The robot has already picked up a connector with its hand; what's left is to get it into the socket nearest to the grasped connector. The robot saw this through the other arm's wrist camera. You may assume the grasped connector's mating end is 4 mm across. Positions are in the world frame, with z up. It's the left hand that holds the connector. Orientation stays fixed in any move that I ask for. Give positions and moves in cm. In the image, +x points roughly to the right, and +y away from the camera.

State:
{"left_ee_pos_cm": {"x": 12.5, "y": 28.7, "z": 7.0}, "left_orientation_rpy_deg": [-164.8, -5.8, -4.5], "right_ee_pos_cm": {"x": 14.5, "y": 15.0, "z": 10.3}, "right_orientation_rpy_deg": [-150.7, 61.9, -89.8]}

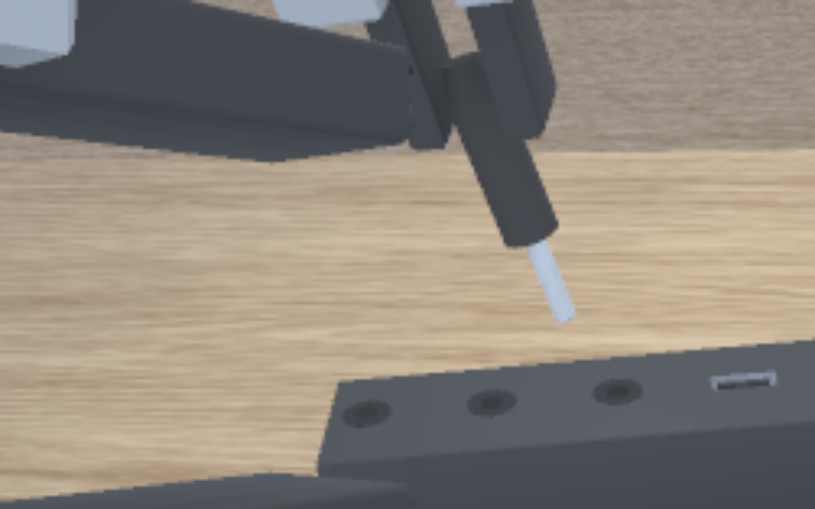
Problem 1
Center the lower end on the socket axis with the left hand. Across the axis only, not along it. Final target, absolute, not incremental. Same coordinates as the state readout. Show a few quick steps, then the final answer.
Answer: Now at {"x": 12.5, "y": 28.7, "z": 7.0}
Move by {"x": 0.8, "y": 0.0, "z": 0.0}
x: 12.5 + 0.8 = 13.3
y: 28.7 + 0.0 = 28.7
z: 7.0 + 0.0 = 7.0
Answer: {"x": 13.3, "y": 28.7, "z": 7.0}
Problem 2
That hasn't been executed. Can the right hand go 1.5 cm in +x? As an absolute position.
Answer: {"x": 16.0, "y": 15.0, "z": 10.3}
